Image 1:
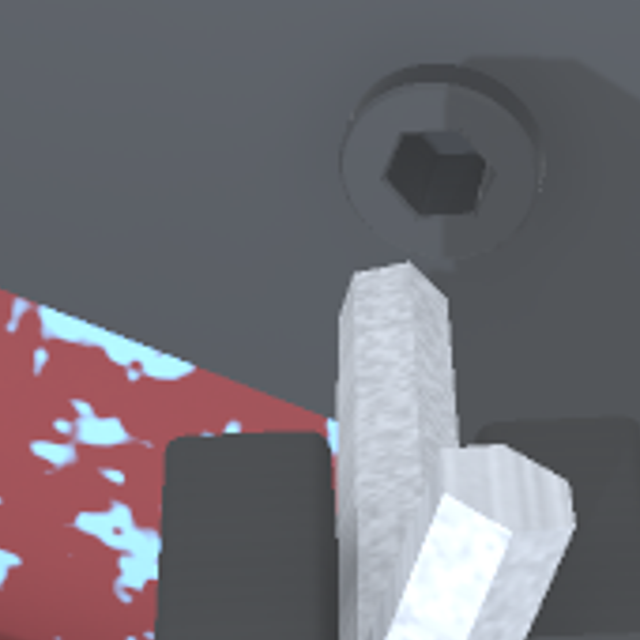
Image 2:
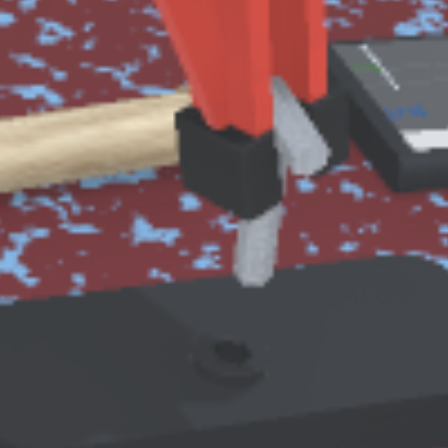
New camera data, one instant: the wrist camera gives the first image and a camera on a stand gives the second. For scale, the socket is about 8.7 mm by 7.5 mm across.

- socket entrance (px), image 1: (437, 176)
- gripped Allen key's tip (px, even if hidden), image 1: (392, 306)
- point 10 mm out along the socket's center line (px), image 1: (416, 247)
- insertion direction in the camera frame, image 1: [0.19, -0.68, 0.71]
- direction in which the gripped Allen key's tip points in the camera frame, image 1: [0.00, -0.60, 0.80]
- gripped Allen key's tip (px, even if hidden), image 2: (253, 274)
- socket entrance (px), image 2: (231, 351)
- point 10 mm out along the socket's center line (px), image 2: (238, 311)
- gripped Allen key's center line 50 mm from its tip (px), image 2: (275, 88)
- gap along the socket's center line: 20.4 mm
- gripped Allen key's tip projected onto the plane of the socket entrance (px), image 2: (238, 356)
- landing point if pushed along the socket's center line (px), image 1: (438, 153)
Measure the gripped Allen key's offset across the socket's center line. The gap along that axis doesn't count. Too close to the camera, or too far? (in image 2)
Too close.
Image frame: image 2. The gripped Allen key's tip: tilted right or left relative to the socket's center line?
right
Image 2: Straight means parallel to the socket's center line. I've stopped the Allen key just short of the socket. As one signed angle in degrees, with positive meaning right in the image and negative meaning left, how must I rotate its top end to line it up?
2°
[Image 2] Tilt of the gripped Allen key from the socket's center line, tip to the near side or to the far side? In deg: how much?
far side, 13 degrees
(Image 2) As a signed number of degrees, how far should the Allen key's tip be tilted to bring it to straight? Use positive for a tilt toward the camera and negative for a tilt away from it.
+13°
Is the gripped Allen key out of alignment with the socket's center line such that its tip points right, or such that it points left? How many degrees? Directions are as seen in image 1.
left, 9 degrees
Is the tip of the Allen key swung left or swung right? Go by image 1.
It's swung left.
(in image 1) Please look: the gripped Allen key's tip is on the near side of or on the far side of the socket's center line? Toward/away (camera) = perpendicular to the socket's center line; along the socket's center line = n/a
near side
